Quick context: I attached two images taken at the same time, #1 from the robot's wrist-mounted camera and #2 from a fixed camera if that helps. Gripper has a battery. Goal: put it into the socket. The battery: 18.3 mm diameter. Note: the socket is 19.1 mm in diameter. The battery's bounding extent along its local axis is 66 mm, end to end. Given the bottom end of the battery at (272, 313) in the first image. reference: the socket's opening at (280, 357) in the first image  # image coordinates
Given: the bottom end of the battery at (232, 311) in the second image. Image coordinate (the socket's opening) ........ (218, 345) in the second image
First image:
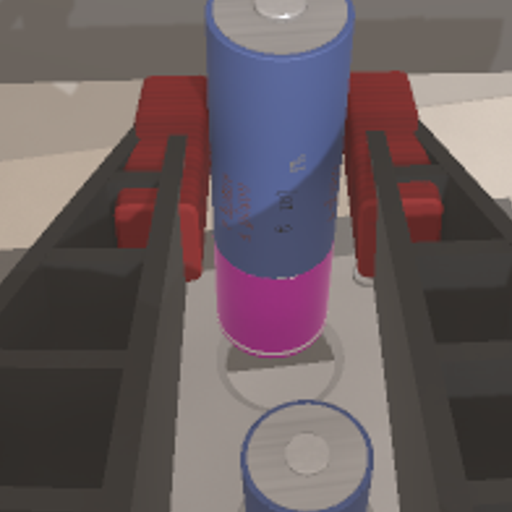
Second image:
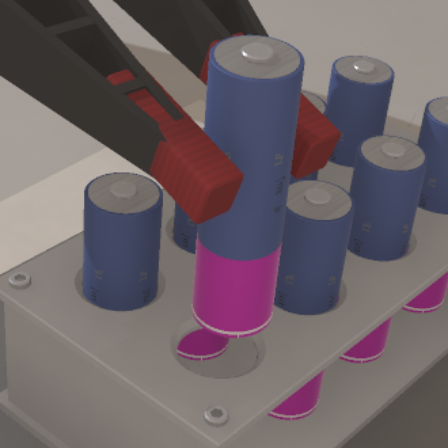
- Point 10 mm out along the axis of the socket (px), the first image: (279, 326)
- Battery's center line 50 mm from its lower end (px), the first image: (277, 97)
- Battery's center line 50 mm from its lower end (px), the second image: (250, 123)
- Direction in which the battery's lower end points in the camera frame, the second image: [-0.09, 0.78, 0.62]
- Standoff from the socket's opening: 11.1 mm
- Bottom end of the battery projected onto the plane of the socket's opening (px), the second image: (227, 348)
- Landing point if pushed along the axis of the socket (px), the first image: (273, 348)
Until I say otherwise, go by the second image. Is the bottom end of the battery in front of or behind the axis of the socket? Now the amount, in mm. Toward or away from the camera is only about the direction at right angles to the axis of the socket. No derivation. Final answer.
In front, 0.5 mm
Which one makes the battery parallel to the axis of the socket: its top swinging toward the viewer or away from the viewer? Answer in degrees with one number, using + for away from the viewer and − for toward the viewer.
1.9
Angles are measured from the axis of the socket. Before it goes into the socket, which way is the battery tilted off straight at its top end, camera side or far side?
Camera side
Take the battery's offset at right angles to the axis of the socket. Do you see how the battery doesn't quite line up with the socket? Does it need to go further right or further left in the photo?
It needs to go further left.
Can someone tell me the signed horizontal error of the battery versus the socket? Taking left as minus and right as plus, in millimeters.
+2.3 mm
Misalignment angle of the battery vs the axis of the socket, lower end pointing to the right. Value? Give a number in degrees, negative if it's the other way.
0.8
